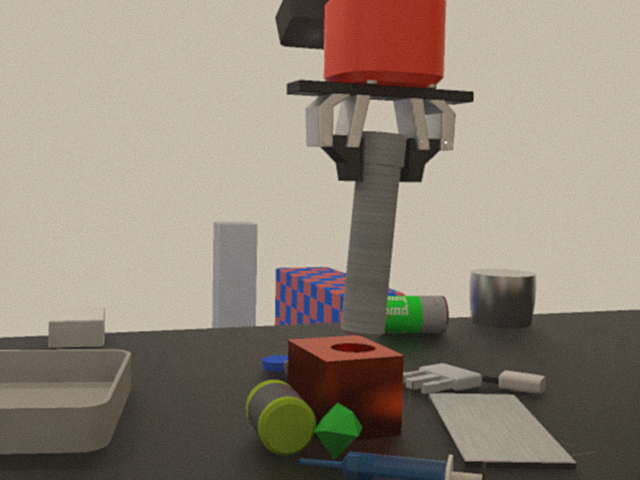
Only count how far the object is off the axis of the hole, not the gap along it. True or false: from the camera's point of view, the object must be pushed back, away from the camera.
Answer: True
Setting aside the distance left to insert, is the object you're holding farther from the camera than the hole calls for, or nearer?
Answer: Nearer
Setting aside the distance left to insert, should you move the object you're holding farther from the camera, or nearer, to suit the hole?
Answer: Farther
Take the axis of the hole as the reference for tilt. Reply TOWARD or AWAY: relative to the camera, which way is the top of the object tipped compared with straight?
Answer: AWAY
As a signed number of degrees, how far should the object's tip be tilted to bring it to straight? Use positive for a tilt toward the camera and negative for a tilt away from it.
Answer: -2.1°
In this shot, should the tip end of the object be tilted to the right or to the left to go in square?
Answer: It should be tilted to the right.
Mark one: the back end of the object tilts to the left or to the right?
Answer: right
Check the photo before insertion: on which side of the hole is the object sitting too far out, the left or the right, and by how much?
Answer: The right, 4.7 mm
